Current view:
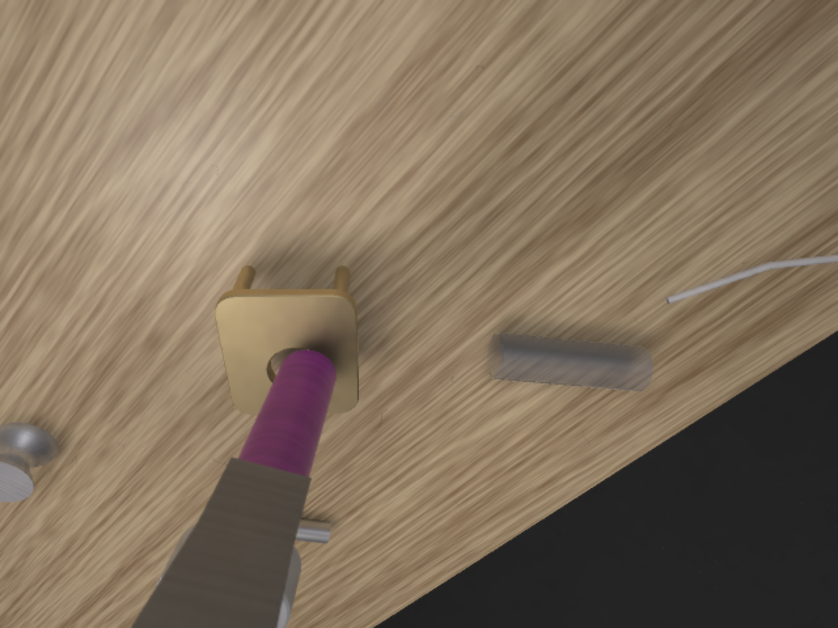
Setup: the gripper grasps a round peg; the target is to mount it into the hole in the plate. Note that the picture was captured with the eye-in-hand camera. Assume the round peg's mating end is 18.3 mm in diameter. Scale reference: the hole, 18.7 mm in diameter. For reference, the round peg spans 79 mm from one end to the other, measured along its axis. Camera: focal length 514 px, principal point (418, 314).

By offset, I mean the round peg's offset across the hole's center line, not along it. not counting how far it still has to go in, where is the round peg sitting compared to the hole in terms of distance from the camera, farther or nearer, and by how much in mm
nearer, 2.6 mm

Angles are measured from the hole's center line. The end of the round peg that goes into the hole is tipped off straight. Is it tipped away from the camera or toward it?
away

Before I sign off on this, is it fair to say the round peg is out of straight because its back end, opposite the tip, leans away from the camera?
No

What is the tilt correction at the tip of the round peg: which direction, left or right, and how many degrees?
Left, 6.7°

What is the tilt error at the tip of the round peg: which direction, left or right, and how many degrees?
Right, 6.7°
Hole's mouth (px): (297, 371)
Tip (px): (308, 374)
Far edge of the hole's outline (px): (294, 392)
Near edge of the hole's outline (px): (301, 349)
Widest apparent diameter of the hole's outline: 57 px
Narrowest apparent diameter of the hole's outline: 43 px
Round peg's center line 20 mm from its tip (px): (294, 412)
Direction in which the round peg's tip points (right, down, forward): [0.01, -0.45, 0.89]
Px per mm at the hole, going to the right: 3.1
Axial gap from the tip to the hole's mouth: 0.37 cm
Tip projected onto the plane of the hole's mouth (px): (309, 367)
